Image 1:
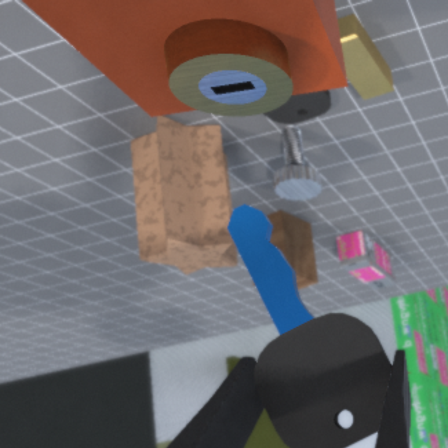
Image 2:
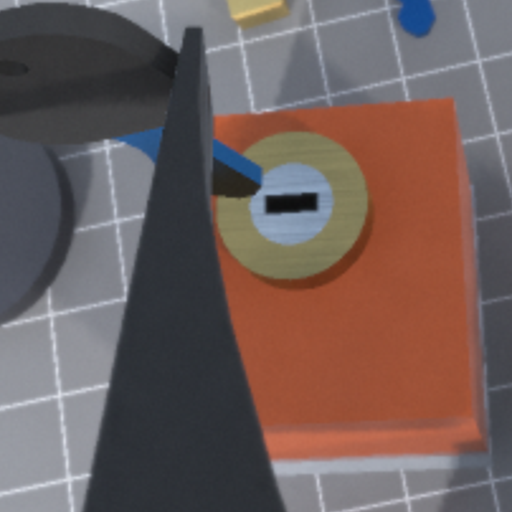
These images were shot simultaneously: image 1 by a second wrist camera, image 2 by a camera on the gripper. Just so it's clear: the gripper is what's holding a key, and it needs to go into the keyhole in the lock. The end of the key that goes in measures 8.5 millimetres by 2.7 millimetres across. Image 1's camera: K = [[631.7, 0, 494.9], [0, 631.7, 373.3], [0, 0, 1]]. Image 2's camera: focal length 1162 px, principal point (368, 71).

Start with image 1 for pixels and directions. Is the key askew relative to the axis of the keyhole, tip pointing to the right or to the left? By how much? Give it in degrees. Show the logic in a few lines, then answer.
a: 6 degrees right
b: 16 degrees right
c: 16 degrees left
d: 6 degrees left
Tip at (241, 208)
50 mm back along its center line: (344, 417)
If it were straight, that would be at (275, 439)
The difference has a component of 70.4 px to the right
At about 4.96 px/mm, that's 70.4 / 4.96 = 14.2 mm
Its rear end leans asin(14.2 / 50) = 16° that way, so its tip points to the left
Answer: c

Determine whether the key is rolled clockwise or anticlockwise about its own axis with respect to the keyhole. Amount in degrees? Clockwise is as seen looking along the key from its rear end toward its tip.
anticlockwise, 1 degree

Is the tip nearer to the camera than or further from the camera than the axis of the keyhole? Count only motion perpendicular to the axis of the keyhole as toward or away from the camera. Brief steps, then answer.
Image 1: tip at (241, 208), keyhole at (233, 87)
Image 2: tip at (247, 188), keyhole at (291, 203)
Let g be the gap along the axis, d the offset away from image 1's camera, and s the offset to the right in image 1
s ≈ -2.0 mm
In image 1 it looks 23.6 mm out along the axis: 0.87 g + 0.49 d = 23.6
In image 2 it looks -4.1 mm across the axis (right is positive): 0.76 d - 0.65 s = -4.1
Solving: g = 31.1 mm, d = -7.1 mm
Answer: nearer
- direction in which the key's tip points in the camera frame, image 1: [-0.45, -0.89, 0.03]
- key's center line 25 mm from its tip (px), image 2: (146, 130)
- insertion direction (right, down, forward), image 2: [0.14, 0.40, 0.91]
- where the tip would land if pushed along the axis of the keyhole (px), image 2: (289, 245)
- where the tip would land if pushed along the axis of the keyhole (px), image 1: (220, 70)
